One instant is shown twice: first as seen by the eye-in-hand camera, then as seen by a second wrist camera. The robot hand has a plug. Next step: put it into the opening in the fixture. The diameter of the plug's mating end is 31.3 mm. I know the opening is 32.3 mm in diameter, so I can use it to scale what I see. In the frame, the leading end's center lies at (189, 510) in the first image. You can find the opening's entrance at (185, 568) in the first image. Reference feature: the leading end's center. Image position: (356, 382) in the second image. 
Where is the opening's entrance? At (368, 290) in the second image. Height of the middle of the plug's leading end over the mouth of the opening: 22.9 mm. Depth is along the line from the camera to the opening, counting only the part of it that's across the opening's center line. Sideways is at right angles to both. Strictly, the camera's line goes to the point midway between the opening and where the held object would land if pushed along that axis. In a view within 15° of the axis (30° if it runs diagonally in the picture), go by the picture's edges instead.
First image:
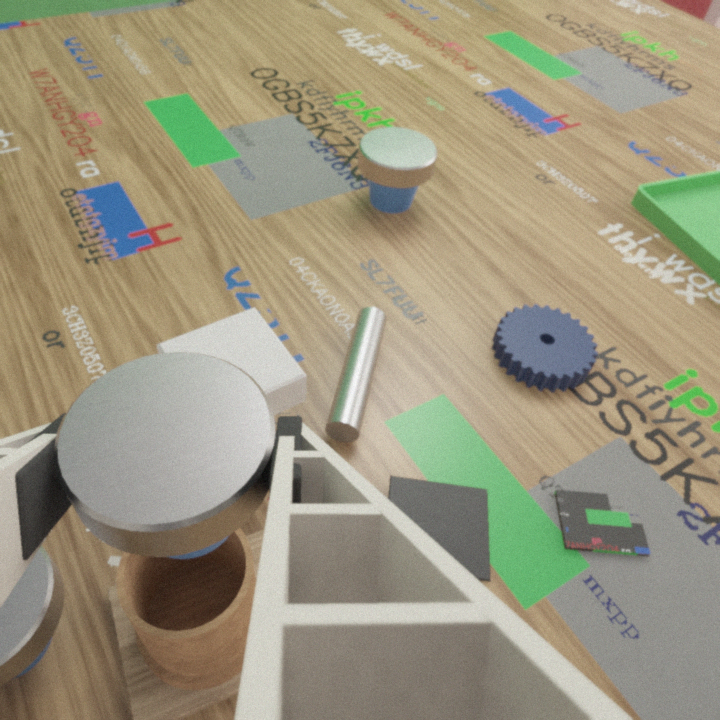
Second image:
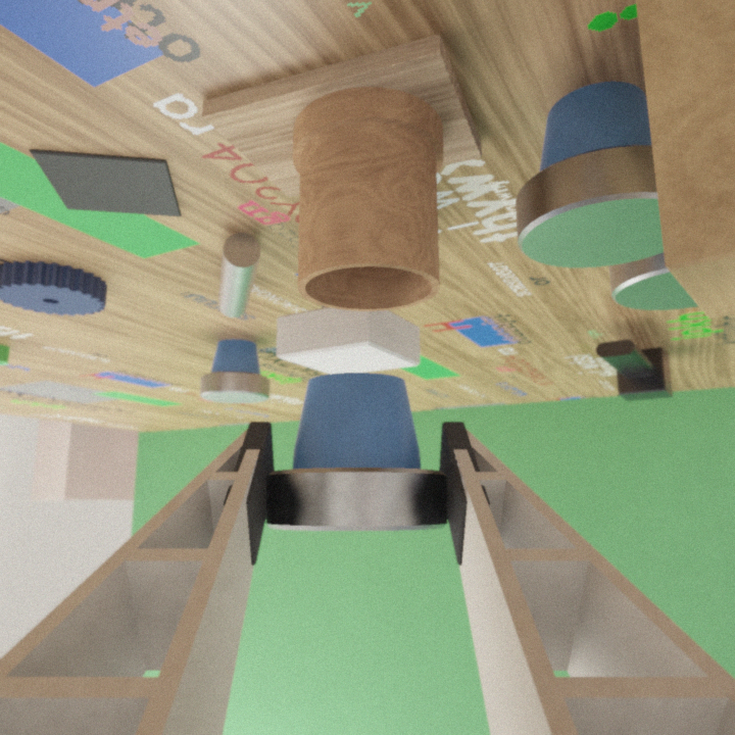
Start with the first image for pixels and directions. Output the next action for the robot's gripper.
Move the plug 5 mm left and 4 mm to the near side. Then push it straight in.
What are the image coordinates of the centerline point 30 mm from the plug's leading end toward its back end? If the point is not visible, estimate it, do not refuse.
(171, 444)
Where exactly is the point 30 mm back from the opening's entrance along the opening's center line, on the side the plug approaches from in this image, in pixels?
(169, 517)
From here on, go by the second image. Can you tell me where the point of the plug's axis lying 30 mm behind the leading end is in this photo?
(356, 502)
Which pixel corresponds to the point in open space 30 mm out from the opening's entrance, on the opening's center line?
(369, 406)
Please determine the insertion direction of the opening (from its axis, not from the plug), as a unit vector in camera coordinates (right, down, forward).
[0.00, -0.98, 0.21]
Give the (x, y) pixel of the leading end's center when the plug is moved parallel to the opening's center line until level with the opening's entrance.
(356, 296)
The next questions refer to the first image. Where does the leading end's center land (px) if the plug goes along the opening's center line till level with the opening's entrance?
(199, 549)
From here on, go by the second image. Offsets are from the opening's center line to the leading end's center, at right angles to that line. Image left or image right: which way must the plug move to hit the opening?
Image right
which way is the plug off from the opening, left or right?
left
